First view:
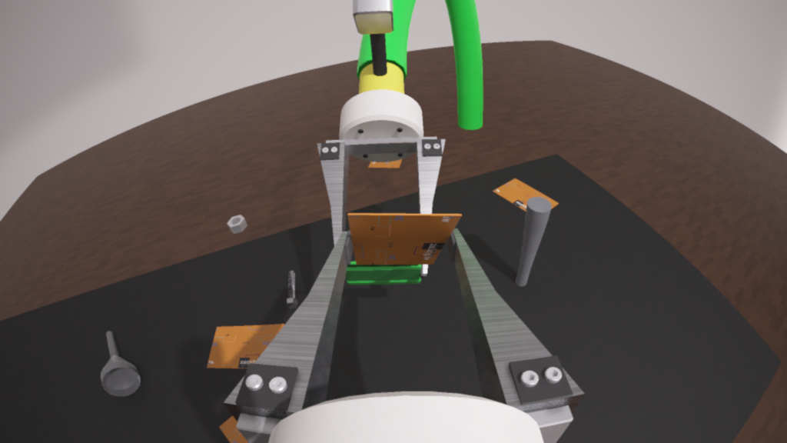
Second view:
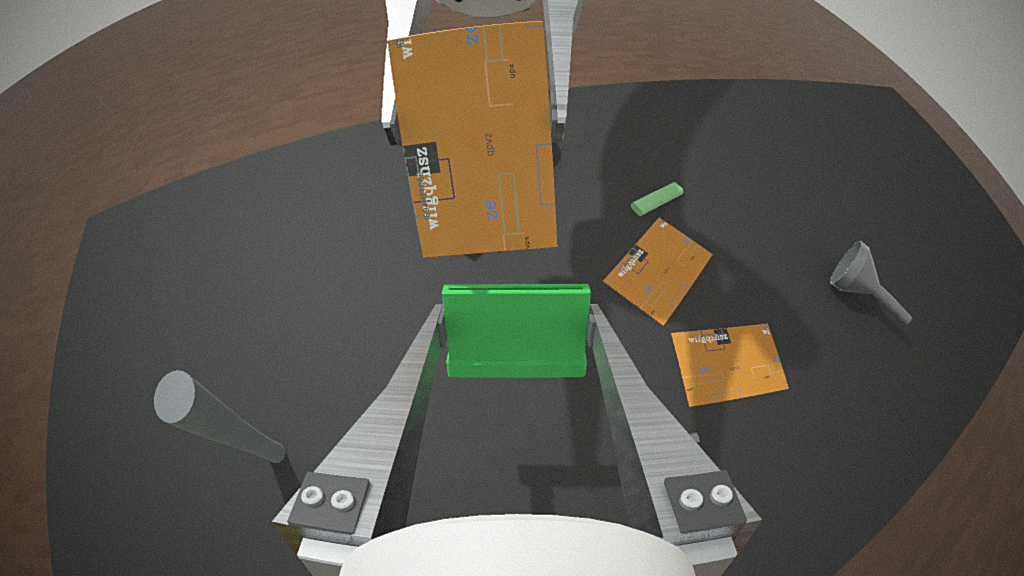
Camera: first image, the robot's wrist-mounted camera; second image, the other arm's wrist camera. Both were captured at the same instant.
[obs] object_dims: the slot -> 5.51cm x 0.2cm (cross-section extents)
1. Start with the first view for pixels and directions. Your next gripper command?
Tilt the grasped plastic card's back end 5° left, pivoting on its leading end. Shift the grasped plastic card 10.1 mm left and 5.0 mm away from the camera. Then push it straight in.
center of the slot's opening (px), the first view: (380, 265)
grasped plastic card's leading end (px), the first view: (394, 264)
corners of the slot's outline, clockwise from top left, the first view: (345, 264), (417, 263), (417, 265), (345, 267)
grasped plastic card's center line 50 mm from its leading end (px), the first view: (400, 240)
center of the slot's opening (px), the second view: (516, 288)
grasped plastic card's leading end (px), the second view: (489, 251)
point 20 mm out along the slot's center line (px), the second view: (516, 243)
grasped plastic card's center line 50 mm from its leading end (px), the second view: (474, 127)
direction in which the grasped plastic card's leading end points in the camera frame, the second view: [0.09, 0.86, 0.50]
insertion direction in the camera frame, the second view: [0.00, 0.86, 0.50]
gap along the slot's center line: 14.7 mm
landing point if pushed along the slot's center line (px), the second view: (490, 283)
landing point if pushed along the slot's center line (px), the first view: (395, 269)
